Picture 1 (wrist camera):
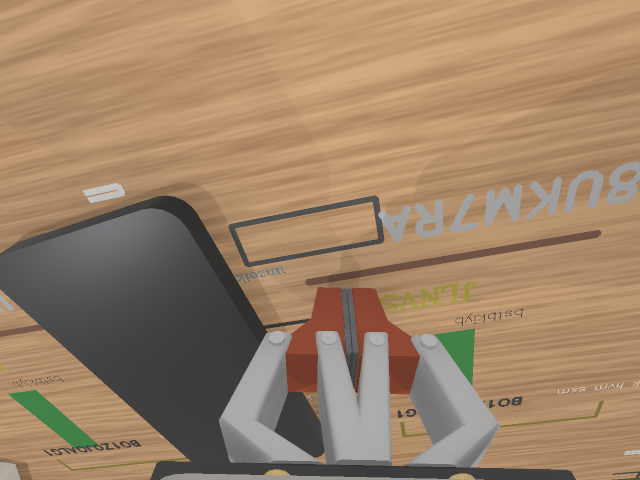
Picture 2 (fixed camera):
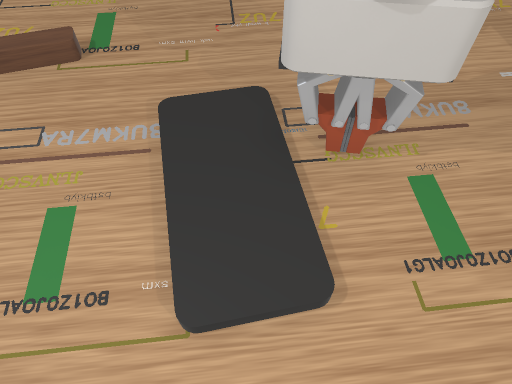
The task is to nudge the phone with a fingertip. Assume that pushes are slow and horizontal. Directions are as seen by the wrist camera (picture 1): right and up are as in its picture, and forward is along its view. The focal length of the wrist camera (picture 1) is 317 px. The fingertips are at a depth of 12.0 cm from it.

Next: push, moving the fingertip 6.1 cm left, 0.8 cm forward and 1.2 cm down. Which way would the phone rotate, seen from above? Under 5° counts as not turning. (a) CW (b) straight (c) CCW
c

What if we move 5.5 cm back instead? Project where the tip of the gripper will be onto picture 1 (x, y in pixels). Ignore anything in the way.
(366, 361)

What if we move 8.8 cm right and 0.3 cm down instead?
(576, 313)
